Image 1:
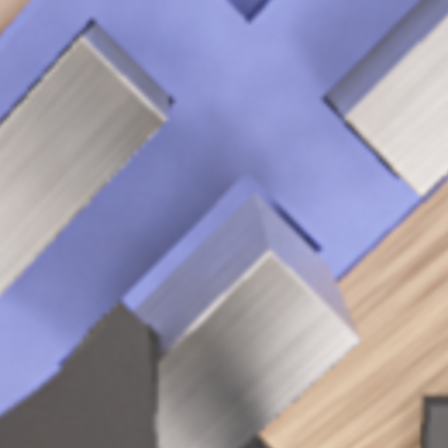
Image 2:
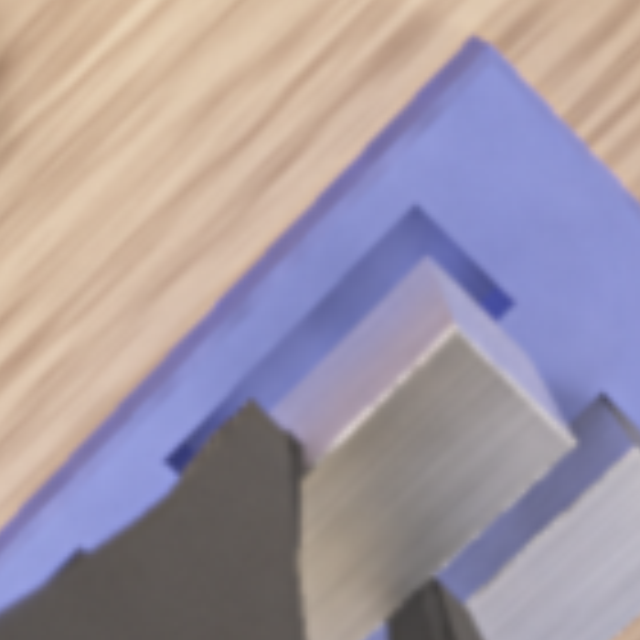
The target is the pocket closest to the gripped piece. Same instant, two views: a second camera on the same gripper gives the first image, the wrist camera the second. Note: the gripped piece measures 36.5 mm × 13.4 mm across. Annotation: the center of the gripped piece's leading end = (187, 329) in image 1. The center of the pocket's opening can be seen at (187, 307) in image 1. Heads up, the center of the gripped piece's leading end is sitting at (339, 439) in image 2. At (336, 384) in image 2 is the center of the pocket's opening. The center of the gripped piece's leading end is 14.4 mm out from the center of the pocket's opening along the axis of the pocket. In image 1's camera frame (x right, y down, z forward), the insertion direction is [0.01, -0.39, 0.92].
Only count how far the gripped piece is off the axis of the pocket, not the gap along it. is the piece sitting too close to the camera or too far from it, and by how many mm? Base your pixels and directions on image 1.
too close to the camera, 2 mm

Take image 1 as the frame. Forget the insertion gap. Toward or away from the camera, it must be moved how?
Away from the camera

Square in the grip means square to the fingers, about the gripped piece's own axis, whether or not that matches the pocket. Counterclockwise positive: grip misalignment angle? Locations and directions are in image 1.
+2°
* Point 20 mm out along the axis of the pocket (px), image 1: (187, 356)
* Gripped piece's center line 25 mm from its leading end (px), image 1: (188, 404)
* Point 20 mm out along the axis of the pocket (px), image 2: (340, 441)
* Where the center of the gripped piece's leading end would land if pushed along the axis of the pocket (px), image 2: (336, 398)
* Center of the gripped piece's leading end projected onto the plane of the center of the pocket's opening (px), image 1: (187, 296)
